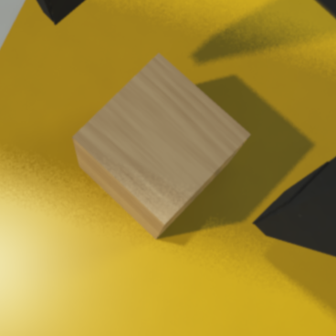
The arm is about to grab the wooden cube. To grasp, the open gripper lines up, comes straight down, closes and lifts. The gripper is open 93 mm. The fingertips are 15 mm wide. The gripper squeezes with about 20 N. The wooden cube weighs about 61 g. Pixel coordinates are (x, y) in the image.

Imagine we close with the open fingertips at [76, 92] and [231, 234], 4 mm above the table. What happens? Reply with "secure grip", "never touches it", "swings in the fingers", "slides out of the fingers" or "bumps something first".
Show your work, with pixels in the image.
Way in: clear.
The fingers overlap it by 42 mm from their tips.
Width at the pads: 46 mm
Once gripped, the pads press on it head-on.
Weight: about 61 g
Center of mass: [157, 151], 1 mm horizontally from the middle of where it's gripped
The pads can hold that.
Answer: secure grip
